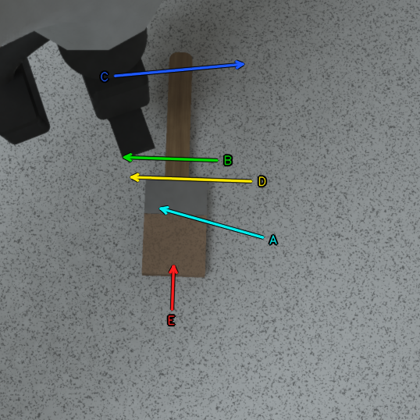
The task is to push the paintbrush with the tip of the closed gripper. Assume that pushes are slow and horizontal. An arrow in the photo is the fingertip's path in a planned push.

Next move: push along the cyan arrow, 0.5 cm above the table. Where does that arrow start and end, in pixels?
From (262, 237) to (160, 208)

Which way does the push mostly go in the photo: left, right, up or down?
left

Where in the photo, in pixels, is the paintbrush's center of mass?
(176, 184)

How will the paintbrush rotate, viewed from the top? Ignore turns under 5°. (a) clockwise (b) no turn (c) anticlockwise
a
